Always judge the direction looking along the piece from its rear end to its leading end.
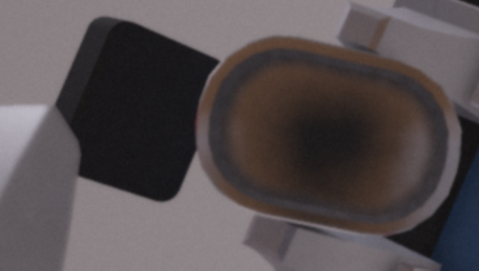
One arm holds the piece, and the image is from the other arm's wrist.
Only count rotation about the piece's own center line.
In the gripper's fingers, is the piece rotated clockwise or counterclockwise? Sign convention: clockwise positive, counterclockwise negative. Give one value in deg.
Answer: 12
